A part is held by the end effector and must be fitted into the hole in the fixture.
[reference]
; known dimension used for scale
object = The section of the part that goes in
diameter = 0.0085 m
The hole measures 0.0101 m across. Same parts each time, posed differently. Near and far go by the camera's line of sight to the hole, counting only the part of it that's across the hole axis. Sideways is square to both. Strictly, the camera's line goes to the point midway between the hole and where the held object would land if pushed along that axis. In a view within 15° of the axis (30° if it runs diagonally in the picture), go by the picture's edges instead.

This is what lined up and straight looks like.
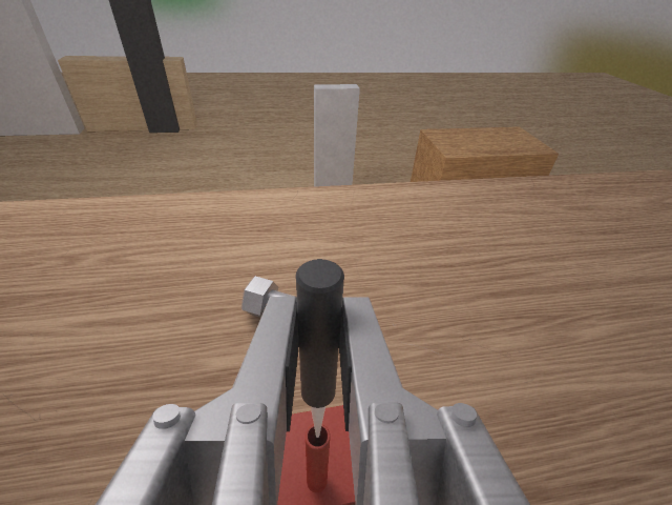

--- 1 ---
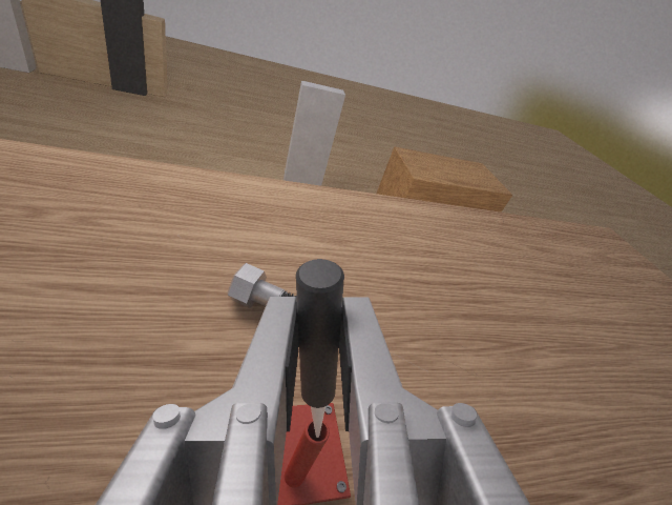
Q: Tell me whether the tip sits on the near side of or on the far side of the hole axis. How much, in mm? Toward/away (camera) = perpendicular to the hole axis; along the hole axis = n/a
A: 2.2 mm to the near side
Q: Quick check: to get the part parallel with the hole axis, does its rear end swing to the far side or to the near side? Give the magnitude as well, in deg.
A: 6° to the far side
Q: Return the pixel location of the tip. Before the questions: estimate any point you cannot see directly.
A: [317, 435]

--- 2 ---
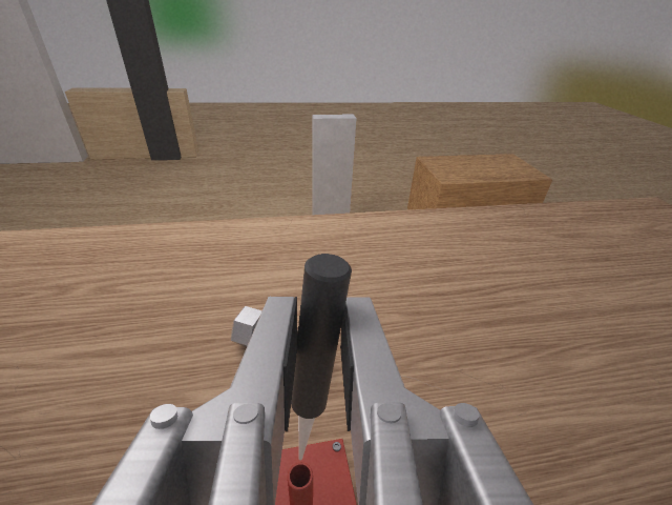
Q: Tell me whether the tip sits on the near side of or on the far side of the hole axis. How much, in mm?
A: 2.6 mm to the far side
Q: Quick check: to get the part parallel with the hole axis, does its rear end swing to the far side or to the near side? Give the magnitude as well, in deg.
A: 3° to the near side
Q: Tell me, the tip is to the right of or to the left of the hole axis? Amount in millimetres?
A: 0.6 mm right
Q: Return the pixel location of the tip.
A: [300, 458]

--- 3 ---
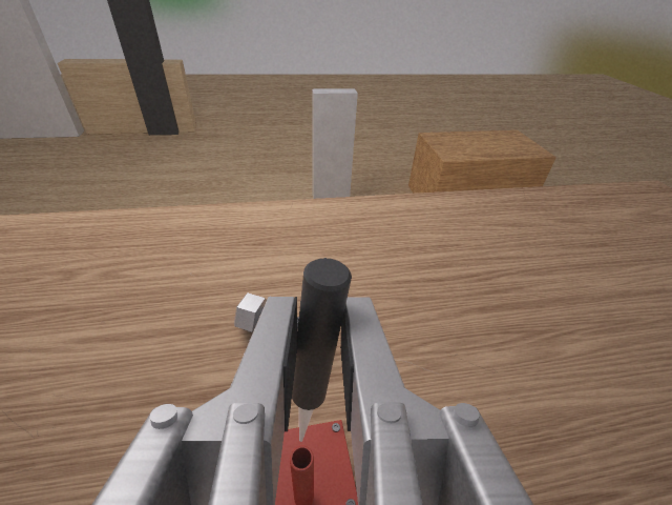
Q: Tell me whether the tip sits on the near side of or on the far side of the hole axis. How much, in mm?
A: 1.4 mm to the far side
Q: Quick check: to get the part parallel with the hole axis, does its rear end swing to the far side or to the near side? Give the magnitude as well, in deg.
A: 1° to the near side
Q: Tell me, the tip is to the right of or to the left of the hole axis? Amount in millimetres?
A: 0.2 mm right
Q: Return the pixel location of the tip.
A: [301, 440]

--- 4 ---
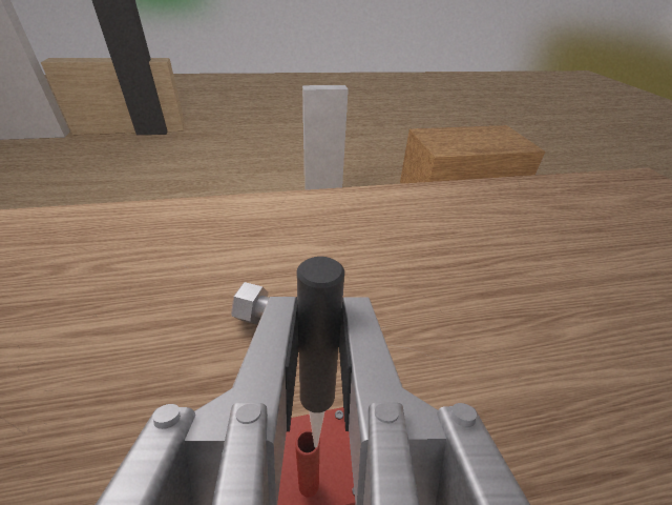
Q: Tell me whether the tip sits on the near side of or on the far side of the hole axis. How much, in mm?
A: 4.1 mm to the near side
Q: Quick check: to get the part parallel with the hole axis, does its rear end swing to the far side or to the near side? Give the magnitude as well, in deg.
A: 3° to the near side
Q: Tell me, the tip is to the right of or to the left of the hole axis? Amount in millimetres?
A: 4.1 mm right
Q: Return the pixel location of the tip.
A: [316, 445]
